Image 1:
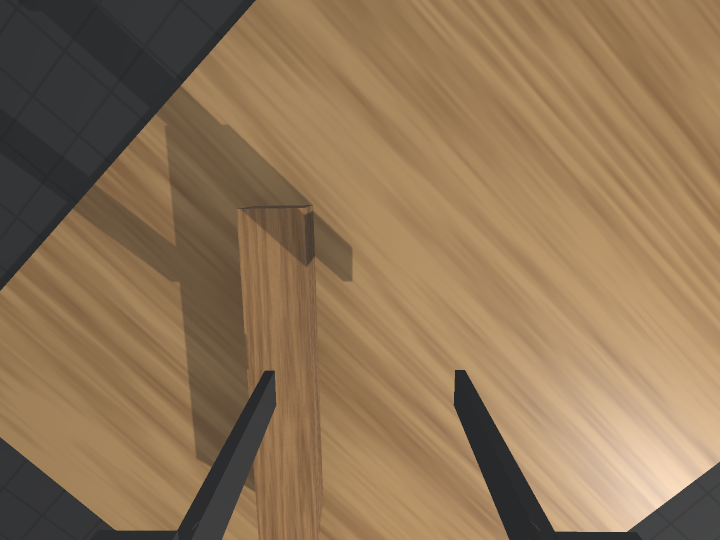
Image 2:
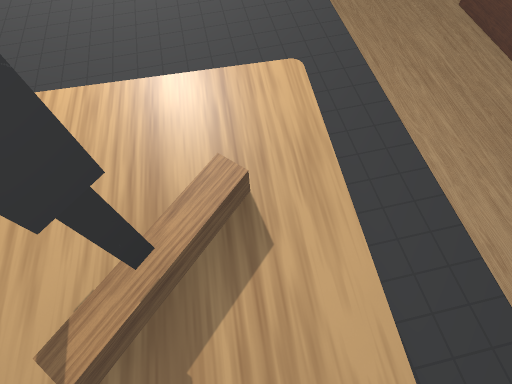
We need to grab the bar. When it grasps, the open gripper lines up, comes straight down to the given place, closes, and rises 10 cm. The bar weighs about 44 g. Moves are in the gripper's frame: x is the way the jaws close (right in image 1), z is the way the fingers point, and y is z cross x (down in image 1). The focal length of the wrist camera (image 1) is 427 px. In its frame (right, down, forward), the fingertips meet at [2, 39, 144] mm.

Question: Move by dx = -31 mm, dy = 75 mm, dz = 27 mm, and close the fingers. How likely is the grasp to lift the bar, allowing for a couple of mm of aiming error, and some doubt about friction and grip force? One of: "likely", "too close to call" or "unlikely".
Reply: too close to call

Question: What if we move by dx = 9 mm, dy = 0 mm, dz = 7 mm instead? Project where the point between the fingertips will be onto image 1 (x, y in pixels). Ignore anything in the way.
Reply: [391, 377]

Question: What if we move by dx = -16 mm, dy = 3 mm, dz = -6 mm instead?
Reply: [315, 403]

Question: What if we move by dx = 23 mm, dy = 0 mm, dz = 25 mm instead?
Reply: [423, 357]

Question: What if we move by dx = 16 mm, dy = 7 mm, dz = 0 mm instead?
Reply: [411, 406]

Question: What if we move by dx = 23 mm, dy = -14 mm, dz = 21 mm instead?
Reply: [424, 328]

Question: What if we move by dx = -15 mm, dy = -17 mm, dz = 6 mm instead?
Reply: [320, 334]
